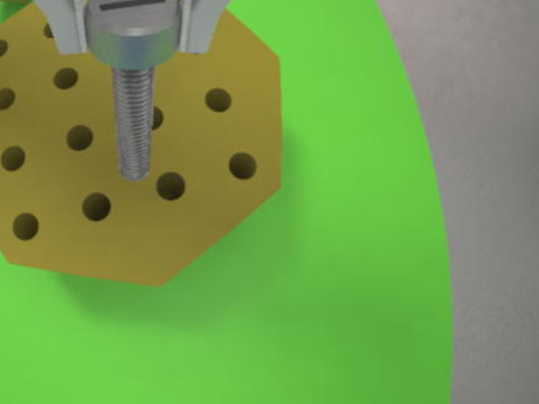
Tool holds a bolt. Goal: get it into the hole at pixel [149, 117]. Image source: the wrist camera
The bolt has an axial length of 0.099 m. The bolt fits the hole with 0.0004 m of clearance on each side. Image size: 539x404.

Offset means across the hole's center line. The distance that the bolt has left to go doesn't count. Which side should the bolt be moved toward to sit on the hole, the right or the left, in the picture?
right
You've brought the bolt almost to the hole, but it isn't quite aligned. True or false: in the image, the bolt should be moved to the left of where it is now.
False
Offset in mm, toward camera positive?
36.1 mm
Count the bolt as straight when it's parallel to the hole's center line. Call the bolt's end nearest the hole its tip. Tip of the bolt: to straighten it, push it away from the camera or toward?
Away
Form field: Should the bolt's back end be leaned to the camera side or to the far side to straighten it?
The back end should be leaned 15° to the camera side.
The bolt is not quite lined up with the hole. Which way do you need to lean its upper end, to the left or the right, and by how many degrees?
To the left, 6°
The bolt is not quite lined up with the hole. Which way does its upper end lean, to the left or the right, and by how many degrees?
To the right, 6°
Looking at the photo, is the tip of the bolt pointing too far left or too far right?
It's pointing too far left.
